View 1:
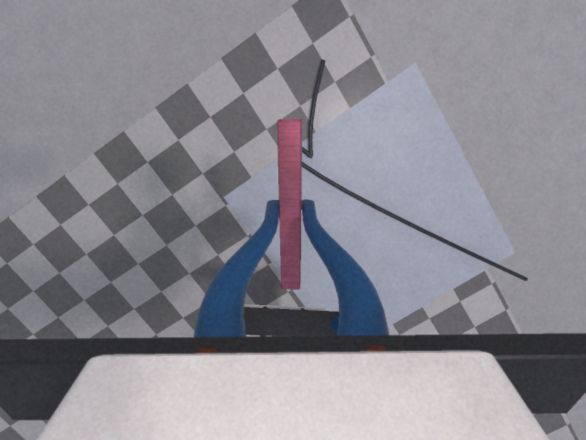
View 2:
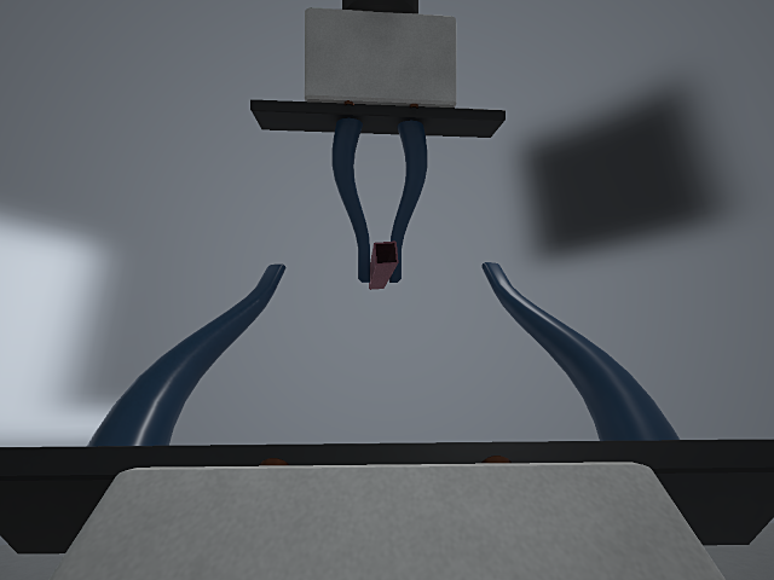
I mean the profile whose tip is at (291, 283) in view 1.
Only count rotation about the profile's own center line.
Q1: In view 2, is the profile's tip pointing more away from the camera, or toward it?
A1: toward
